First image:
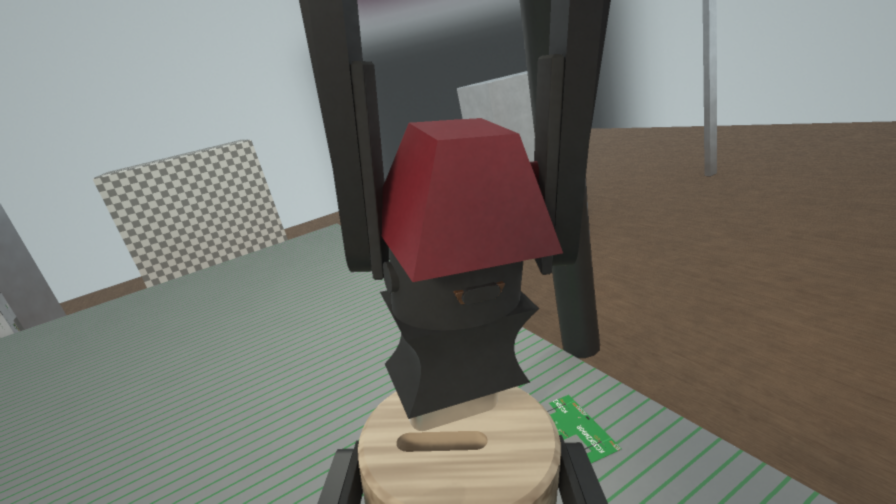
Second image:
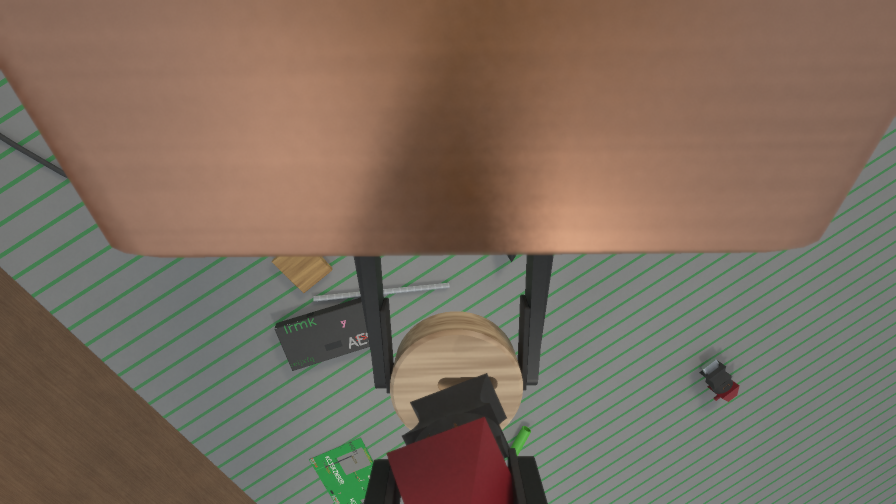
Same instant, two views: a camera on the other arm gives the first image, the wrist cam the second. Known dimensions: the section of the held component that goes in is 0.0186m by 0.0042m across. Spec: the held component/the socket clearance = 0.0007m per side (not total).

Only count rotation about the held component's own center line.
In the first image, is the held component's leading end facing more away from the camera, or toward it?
Away
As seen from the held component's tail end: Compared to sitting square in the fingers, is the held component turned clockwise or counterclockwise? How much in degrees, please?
Counterclockwise, 22°
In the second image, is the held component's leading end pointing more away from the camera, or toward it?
Away
